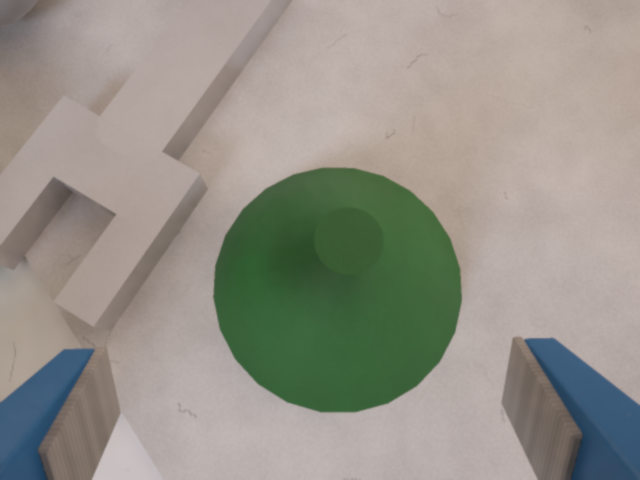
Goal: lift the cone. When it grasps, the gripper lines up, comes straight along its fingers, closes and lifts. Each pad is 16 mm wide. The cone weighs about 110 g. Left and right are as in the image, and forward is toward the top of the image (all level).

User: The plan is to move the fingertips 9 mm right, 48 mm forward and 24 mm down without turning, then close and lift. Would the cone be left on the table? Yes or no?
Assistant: Yes
